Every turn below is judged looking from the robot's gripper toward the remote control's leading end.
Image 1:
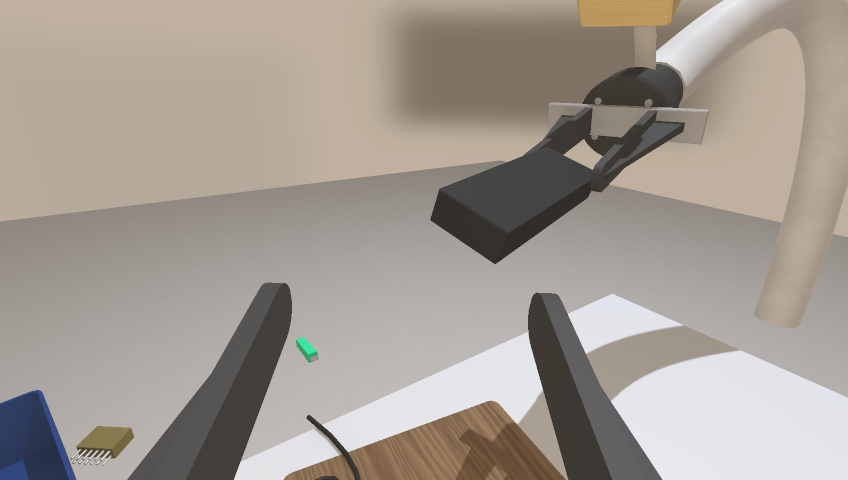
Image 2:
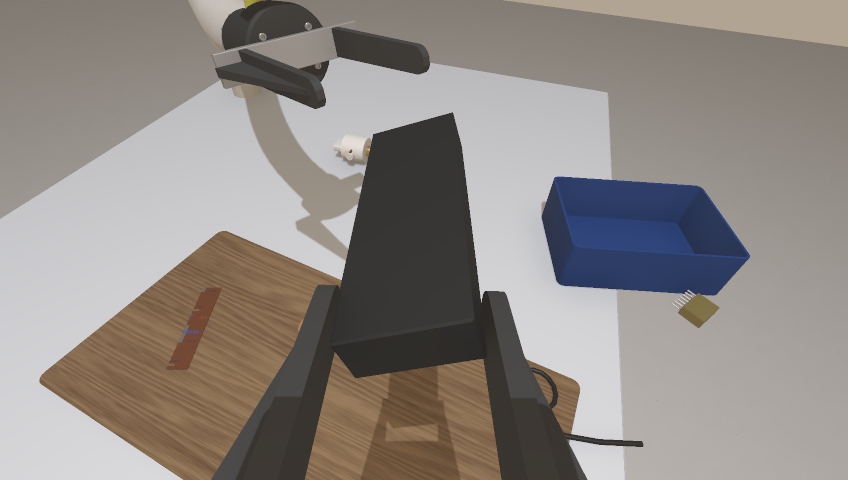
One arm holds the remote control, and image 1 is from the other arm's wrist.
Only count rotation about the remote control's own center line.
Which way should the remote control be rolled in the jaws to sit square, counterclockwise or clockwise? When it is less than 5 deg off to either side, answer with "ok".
clockwise
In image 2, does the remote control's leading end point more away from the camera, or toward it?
away
